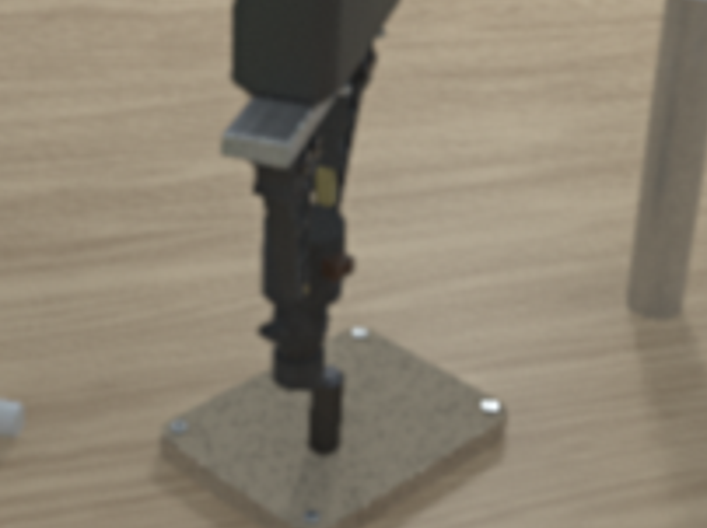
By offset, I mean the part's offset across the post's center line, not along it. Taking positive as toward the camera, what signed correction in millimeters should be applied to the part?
-3.8 mm

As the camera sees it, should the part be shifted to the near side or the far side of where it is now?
the far side

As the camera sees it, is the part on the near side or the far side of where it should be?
the near side

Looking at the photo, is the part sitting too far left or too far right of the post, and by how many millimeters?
Too far left, 8.0 mm

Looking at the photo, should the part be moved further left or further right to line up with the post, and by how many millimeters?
Further right, 8.0 mm

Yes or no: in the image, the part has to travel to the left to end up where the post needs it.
No
